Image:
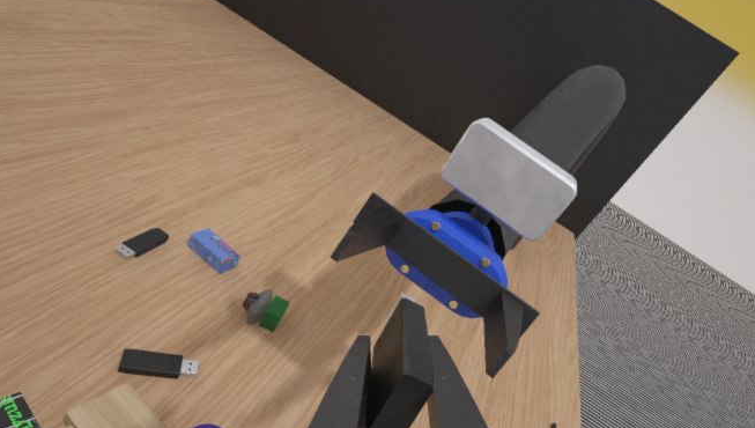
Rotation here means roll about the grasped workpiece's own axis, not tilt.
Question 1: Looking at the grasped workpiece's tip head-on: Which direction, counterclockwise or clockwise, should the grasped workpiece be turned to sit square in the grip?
clockwise

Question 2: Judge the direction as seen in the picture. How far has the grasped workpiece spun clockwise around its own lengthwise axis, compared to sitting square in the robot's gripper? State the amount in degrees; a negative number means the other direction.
28

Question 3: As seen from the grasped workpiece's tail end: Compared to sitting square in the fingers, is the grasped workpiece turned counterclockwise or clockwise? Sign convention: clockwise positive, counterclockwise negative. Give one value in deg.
28

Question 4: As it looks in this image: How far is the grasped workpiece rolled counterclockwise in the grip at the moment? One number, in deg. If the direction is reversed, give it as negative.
-28
